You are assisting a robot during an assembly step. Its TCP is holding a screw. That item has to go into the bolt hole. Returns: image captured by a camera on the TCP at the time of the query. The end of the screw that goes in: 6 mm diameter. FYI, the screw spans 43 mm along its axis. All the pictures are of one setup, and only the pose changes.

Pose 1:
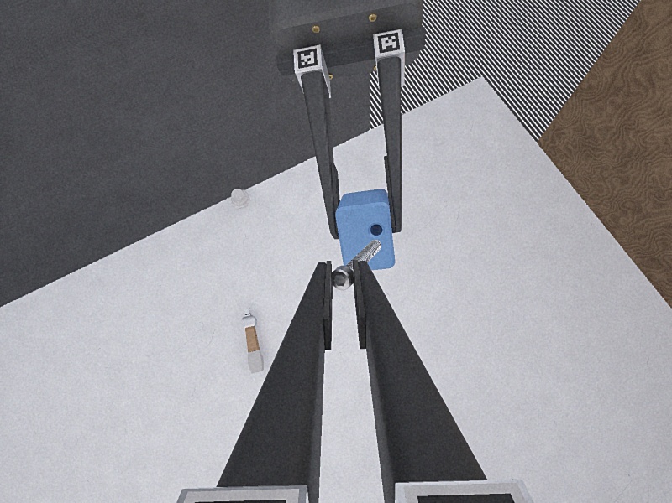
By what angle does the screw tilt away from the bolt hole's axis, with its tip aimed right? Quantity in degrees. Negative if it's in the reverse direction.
19

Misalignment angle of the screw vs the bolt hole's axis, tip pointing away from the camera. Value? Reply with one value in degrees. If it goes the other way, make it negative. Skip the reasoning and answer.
-1

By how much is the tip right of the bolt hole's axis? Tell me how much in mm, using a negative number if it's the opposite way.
0.0

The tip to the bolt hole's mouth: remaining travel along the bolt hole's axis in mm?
16.4 mm

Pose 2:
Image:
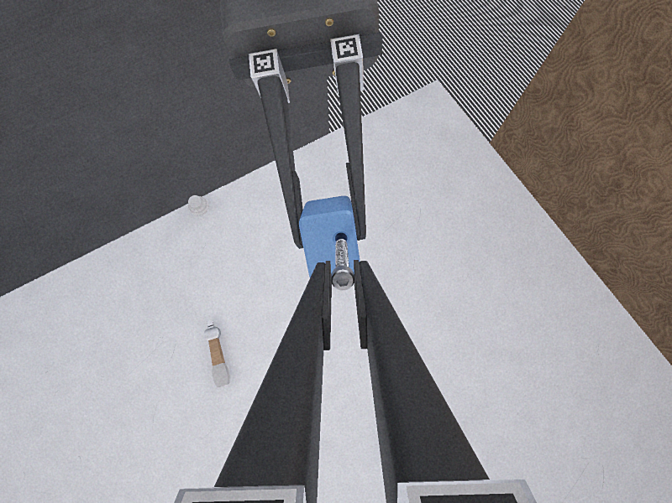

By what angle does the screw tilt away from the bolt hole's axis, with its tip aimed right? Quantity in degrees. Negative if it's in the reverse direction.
0

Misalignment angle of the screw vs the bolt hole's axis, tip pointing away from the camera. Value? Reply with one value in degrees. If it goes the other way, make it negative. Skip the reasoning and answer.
0

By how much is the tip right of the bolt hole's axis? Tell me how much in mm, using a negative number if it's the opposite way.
0.0

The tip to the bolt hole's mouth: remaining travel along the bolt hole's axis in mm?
8.0 mm

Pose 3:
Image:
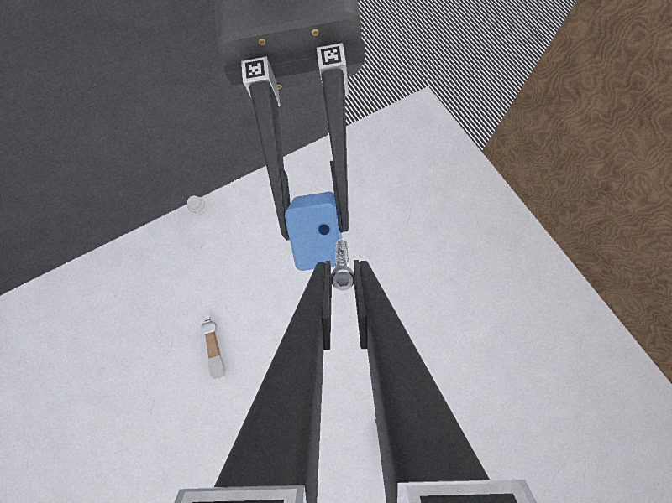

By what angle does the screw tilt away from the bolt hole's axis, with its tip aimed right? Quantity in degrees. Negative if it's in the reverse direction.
0

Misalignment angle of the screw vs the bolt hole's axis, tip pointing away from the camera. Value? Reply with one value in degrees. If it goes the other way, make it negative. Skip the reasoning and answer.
-1

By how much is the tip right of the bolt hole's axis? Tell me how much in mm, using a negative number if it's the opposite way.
9.8

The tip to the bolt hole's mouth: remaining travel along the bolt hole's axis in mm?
25.2 mm

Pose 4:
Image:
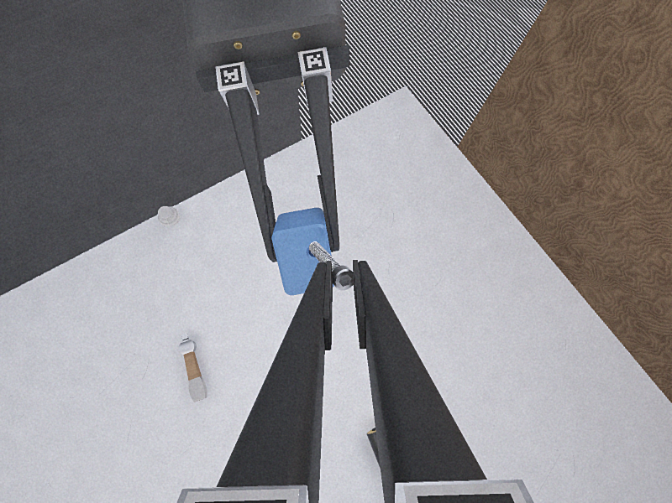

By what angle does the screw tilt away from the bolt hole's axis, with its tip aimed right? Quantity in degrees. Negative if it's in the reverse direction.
-16

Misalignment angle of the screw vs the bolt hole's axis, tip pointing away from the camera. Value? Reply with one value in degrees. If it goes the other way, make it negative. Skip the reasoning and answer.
0

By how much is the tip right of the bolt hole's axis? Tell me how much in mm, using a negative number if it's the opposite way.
-0.2

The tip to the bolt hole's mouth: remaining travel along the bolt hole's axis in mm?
8.5 mm
